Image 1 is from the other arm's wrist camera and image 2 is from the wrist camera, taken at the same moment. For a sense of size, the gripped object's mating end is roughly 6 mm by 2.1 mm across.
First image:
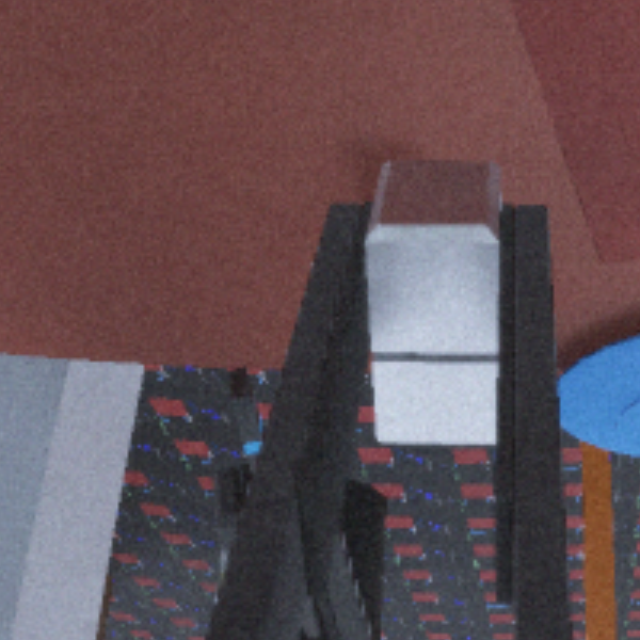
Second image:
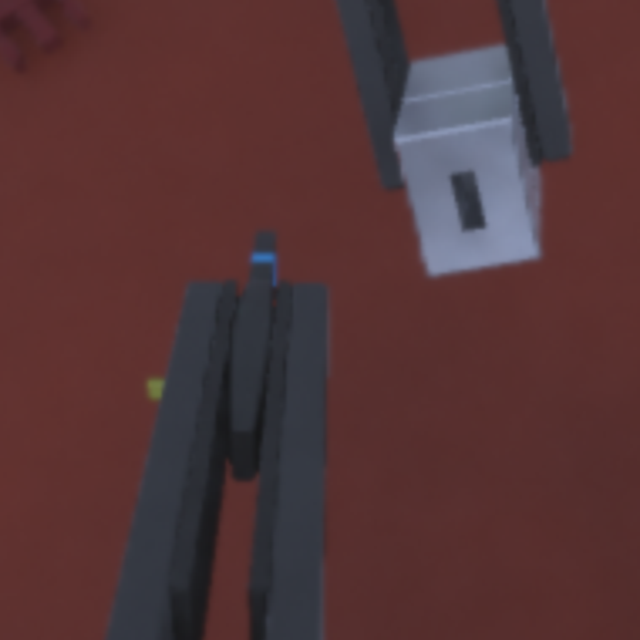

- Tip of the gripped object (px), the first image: (238, 382)
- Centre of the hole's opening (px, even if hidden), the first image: (442, 399)
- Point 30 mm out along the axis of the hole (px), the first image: (449, 604)
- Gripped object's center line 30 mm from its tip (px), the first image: (299, 587)
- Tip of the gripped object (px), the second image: (266, 256)
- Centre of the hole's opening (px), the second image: (468, 201)
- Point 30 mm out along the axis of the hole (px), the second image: (451, 361)
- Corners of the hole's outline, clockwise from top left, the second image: (449, 174), (474, 170), (487, 227), (462, 231)
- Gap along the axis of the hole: 0.4 mm
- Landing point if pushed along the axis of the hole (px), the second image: (267, 254)
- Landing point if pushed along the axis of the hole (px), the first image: (238, 379)
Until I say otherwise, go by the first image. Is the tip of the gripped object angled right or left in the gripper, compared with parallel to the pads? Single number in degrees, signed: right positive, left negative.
0.0
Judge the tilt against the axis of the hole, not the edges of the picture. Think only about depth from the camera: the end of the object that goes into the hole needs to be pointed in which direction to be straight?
Toward the camera
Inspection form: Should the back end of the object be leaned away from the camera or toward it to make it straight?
The back end should be leaned 1.5° away from the camera.
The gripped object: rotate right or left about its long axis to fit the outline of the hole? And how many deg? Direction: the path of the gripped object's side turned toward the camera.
Left, 14.1°
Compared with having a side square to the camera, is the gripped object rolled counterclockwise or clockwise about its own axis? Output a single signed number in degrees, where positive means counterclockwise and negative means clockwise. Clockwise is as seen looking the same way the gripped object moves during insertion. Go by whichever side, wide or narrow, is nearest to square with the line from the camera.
5.3
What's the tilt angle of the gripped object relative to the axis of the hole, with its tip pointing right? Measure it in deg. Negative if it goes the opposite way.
-7.5
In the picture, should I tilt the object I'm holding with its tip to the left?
No
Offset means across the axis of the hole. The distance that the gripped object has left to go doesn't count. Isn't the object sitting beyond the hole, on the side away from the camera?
Yes
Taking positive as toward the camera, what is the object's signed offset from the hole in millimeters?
-5.7 mm
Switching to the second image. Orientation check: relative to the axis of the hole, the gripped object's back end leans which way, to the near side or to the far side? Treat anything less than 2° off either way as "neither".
Near side
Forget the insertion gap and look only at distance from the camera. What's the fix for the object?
Move it toward the camera.
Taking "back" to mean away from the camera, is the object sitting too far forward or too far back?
too far back
